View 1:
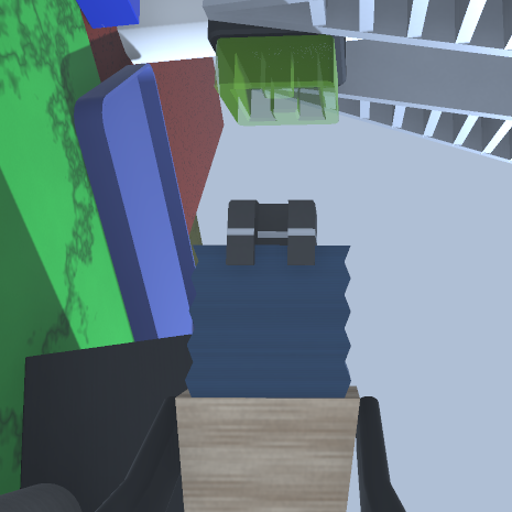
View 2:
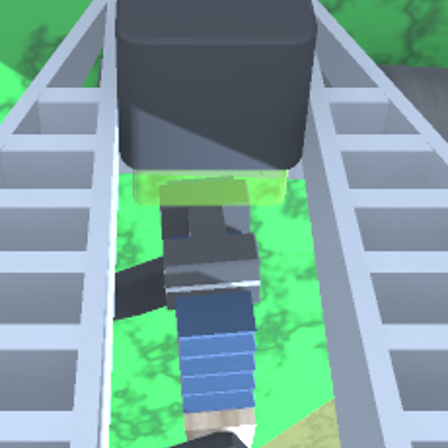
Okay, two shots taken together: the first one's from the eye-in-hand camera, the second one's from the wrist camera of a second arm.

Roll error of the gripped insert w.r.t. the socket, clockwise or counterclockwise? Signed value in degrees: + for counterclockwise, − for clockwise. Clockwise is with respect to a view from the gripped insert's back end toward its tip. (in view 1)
-3
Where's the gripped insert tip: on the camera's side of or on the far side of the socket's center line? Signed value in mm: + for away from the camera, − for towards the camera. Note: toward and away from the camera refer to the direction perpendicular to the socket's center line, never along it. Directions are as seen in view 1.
0.8
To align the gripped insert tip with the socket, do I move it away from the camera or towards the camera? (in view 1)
towards
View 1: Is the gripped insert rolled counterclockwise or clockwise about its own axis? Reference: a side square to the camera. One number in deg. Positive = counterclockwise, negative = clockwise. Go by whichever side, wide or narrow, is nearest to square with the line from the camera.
6
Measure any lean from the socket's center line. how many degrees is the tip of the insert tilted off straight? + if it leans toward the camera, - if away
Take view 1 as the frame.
+3°
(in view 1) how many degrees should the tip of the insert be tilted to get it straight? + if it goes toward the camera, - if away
-3°
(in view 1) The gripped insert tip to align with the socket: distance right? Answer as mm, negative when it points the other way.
0.5
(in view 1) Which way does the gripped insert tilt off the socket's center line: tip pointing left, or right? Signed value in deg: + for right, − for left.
0
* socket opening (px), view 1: [281, 105]
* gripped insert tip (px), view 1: [276, 206]
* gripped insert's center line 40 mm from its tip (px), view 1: [269, 473]
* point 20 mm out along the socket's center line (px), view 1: [278, 222]
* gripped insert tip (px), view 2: [207, 220]
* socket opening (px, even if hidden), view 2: [205, 141]
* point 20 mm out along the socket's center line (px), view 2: [201, 236]
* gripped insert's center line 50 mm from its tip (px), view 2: [212, 404]
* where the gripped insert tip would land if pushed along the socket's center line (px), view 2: [210, 137]
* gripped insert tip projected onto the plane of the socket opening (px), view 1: [278, 107]
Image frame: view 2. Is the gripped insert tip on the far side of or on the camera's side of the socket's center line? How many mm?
far side, 0.7 mm
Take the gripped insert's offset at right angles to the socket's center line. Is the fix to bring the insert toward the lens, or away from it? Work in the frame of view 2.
Toward the lens, 0.7 mm.
